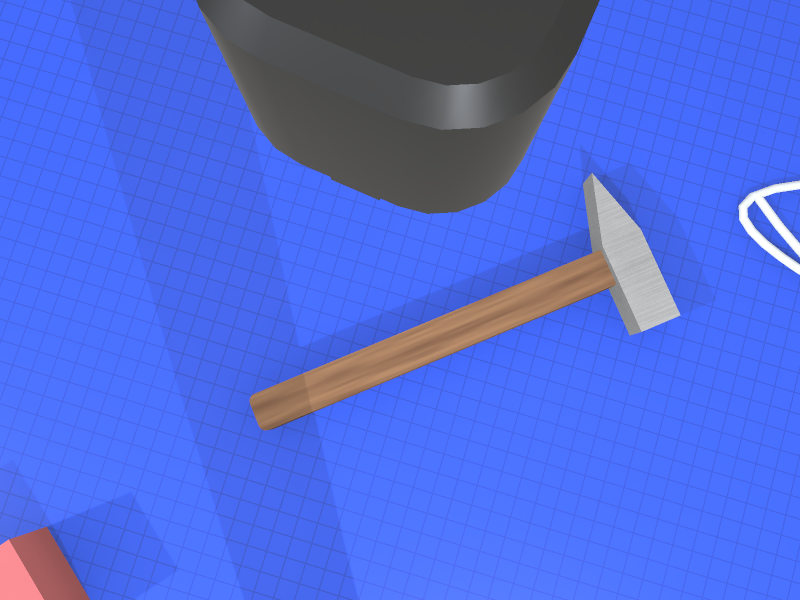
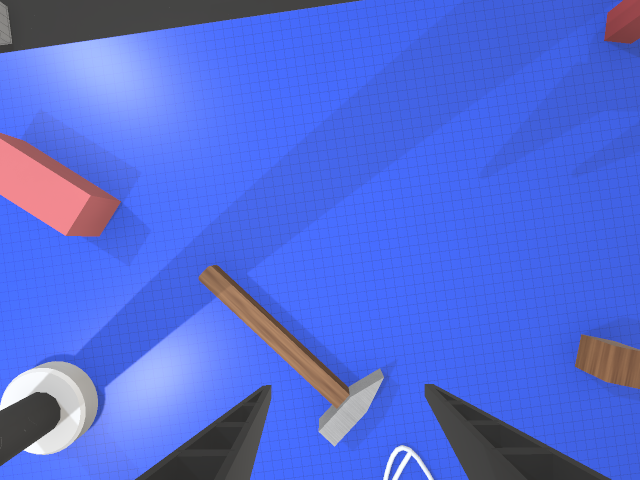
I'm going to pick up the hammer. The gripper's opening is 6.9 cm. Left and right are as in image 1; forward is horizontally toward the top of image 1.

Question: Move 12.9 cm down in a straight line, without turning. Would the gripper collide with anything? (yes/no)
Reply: no
